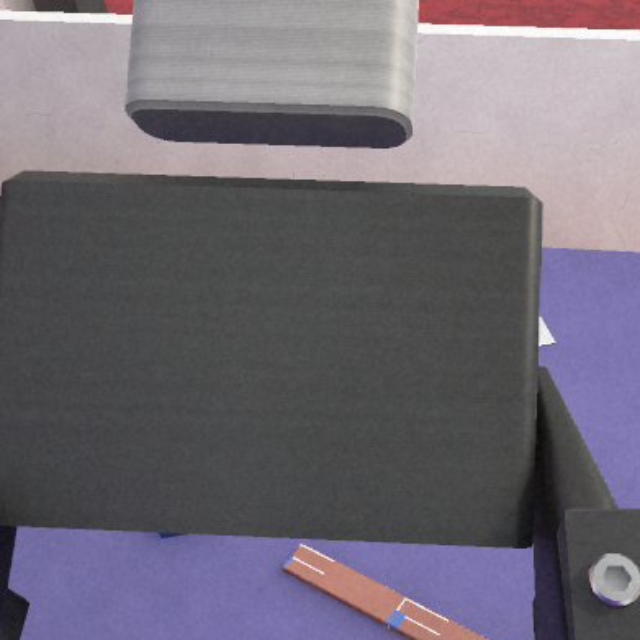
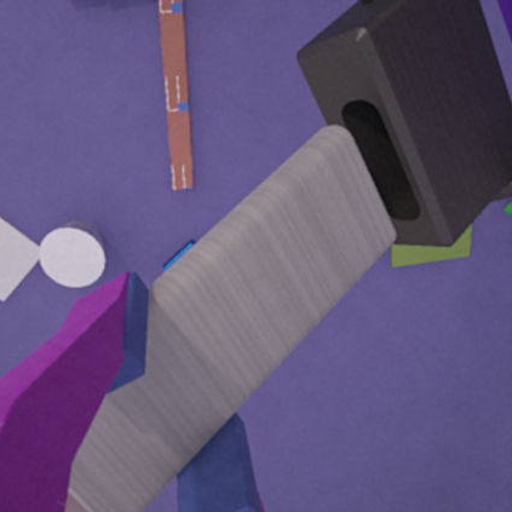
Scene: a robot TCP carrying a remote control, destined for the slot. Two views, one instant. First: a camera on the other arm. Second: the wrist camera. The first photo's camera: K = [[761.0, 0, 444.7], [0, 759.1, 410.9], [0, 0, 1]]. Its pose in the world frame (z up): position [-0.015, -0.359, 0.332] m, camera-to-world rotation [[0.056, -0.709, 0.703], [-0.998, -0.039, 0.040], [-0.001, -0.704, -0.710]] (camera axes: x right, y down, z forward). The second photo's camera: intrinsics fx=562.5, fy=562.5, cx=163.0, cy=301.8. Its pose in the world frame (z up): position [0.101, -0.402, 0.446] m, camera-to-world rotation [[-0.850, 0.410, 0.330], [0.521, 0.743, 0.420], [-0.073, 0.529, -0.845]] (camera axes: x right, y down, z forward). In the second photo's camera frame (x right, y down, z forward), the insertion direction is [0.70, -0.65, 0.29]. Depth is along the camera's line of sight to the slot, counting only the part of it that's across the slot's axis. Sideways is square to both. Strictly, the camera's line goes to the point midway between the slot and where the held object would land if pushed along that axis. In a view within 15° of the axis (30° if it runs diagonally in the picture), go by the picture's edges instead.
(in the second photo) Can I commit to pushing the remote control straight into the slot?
Yes. It's lined up and straight, so slide it straight in.

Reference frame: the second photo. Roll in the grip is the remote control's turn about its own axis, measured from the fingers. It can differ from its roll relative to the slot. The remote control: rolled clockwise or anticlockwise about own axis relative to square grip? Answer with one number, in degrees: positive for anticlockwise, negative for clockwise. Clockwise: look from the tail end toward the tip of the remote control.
0

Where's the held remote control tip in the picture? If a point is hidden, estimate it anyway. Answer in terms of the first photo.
[270, 129]

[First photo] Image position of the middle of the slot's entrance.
[266, 202]

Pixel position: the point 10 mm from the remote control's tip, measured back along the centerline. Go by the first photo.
[274, 64]

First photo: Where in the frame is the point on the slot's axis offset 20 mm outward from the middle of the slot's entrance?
[274, 71]

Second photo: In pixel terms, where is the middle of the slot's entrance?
[381, 163]

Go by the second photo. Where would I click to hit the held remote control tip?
[359, 185]

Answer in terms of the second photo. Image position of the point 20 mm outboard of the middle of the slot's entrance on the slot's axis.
[341, 203]

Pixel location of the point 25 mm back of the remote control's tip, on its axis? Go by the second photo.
[307, 237]

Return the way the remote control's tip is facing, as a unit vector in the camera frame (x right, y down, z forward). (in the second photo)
[0.70, -0.65, 0.29]

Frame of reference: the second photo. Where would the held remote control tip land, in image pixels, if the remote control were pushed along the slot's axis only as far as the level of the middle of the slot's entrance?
[381, 163]

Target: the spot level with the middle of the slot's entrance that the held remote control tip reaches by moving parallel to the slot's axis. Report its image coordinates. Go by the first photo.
[266, 202]
